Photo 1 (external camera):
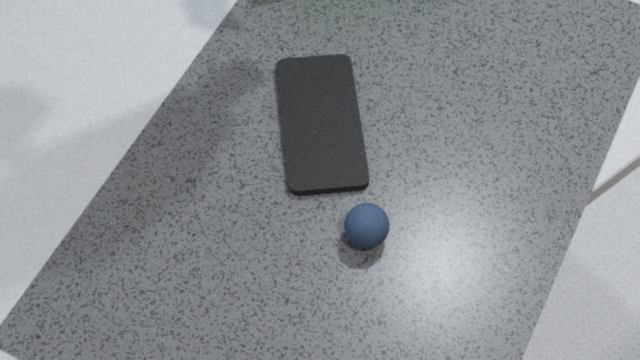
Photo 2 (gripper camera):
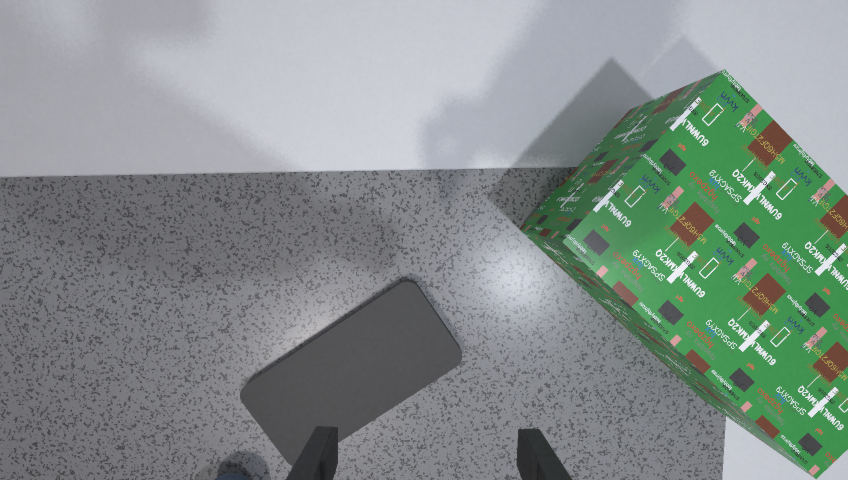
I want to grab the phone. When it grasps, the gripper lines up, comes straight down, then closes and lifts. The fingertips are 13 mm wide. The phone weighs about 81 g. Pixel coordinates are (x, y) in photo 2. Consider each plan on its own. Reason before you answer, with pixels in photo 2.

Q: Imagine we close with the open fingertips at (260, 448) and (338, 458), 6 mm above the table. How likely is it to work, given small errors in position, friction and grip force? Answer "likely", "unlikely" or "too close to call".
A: Way in: clear.
The fingers overlap it by 3 mm from their tips.
They meet a corner or a slope.
That's too steep for friction to hold.
Answer: unlikely

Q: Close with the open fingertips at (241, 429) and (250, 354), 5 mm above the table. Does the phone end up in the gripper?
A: Way in: clear.
The fingers overlap it by 4 mm from their tips.
They meet a corner or a slope.
That's too steep for friction to hold.
Answer: No.
